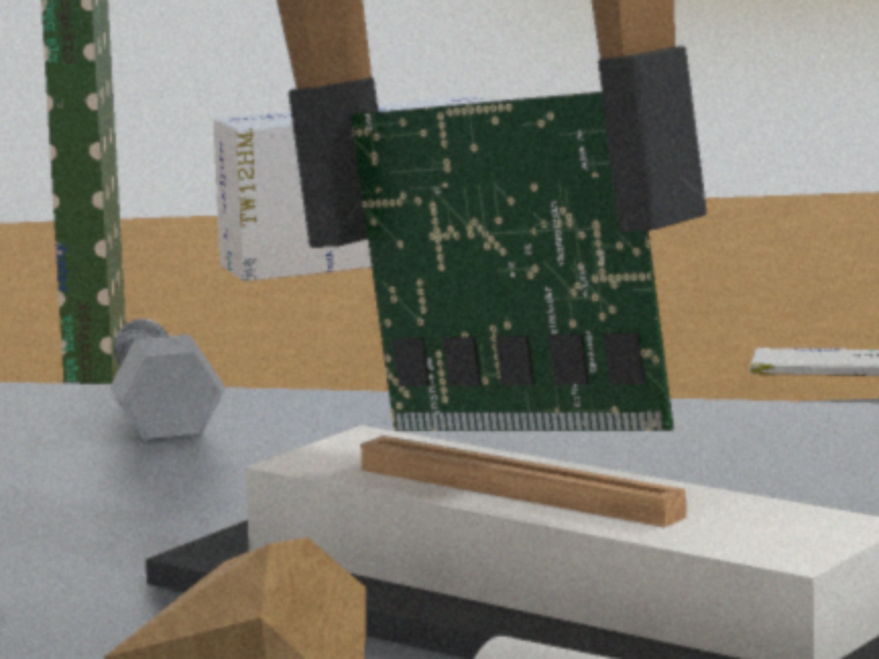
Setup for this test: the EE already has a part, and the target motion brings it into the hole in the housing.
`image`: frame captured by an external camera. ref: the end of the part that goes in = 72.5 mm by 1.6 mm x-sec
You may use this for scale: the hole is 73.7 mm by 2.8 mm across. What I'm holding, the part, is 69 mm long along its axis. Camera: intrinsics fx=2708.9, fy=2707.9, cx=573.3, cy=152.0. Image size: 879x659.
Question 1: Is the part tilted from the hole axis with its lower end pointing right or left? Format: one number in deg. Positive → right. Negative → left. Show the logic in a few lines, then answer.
Lower end at (528, 430)
50 mm back along its center line: (497, 194)
If it were straight, that would be at (522, 195)
The difference has a component of 24.4 px left
At about 4.84 px/mm, that's 24.4 / 4.84 = 5.0 mm
Its top leans asin(5.0 / 50) = 6° that way, so its lower end points right
Final answer: +6
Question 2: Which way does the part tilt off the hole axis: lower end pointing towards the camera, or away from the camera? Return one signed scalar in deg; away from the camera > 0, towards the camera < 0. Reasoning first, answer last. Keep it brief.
If it were straight, the part would be seen about 74° from end-on
It's seen about 80° from end-on
Its top leans 80 - 74 = 6° away from the camera, so its lower end points towards the camera
Final answer: -6
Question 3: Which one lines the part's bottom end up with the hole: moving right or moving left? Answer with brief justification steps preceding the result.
Lower end at (528, 430), hole at (517, 465)
Gap along the axis ≈ 7.0 mm
Pushed straight in, it lands at (529, 463)
Its miss has a component of 12.3 px right
Scale that way ≈ 4.79 px/mm
Offset = 12.3 / 4.79 = 2.6 mm
Final answer: left
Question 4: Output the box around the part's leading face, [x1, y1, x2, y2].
[399, 429, 668, 431]
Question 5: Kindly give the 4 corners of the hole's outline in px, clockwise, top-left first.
(378, 442), (386, 439), (667, 490), (659, 493)
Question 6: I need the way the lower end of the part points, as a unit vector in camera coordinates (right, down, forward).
[0.13, 0.99, 0.07]
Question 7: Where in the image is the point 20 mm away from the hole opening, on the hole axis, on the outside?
(514, 372)
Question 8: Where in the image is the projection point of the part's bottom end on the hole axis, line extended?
(516, 433)
